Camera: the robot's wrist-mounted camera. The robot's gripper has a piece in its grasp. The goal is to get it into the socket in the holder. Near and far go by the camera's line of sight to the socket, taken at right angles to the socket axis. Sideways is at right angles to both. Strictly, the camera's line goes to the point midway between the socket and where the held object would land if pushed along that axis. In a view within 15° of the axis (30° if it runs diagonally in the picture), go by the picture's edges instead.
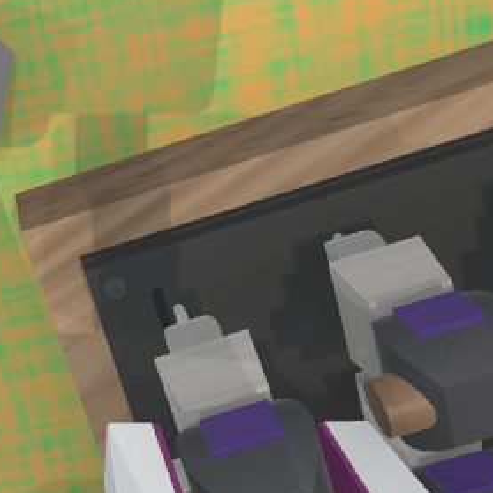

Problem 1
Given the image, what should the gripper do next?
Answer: Shift the piece 2.8 mm to the left. Then slide it straight in.

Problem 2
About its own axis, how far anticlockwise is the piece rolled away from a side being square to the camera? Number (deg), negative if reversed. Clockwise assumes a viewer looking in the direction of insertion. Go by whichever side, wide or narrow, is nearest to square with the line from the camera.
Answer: -6

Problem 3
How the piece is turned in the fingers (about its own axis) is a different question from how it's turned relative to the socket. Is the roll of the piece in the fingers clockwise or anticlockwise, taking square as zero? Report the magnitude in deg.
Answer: 20° anticlockwise
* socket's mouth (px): [162, 308]
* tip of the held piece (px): [183, 323]
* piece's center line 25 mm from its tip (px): [215, 391]
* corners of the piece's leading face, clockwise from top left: [172, 305], [181, 303], [193, 339], [184, 342]
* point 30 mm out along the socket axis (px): [197, 386]
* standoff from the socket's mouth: 8.0 mm
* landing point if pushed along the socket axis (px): [174, 304]
